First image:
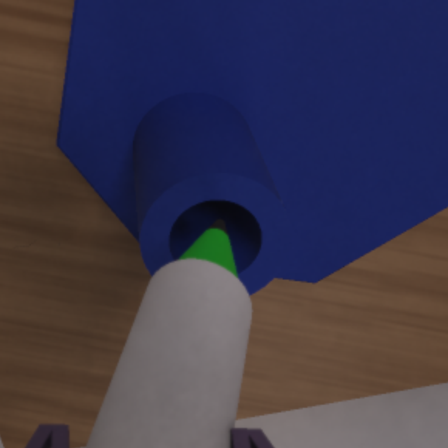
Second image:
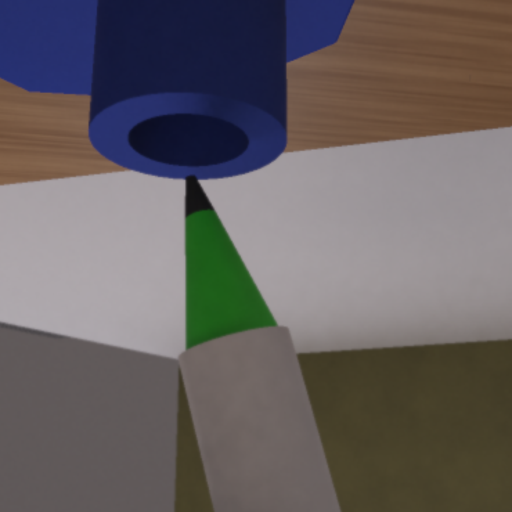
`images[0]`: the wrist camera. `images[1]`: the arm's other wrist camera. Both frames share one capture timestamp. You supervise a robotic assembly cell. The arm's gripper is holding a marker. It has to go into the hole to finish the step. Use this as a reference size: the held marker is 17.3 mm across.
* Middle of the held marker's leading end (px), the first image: (220, 222)
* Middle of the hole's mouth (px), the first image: (215, 240)
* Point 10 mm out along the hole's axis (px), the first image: (222, 268)
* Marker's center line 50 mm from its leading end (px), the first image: (173, 397)
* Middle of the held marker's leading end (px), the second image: (190, 177)
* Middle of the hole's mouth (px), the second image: (188, 142)
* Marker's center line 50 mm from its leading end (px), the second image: (272, 492)
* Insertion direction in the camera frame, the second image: [0.01, -0.96, 0.26]
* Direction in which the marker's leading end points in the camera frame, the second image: [-0.25, -0.93, 0.26]
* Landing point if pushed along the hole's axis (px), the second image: (191, 158)
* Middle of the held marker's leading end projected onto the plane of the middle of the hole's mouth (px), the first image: (217, 214)

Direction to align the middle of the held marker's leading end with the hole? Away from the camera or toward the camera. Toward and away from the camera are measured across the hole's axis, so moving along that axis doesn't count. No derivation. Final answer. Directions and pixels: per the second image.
Toward

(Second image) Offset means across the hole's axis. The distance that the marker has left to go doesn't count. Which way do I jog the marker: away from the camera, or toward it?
toward

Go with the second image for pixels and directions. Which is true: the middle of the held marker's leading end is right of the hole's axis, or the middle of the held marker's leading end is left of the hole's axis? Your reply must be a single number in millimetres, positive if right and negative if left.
0.5

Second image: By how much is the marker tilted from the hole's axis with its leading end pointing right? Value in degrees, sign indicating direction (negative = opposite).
-15

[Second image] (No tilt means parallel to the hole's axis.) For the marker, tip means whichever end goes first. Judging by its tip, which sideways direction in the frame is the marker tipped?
Left

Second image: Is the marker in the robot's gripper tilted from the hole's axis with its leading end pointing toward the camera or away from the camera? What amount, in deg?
Away, 1°

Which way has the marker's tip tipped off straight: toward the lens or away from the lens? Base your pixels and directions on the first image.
Away from the lens, by 4°.

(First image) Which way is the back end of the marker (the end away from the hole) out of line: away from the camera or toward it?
Toward it
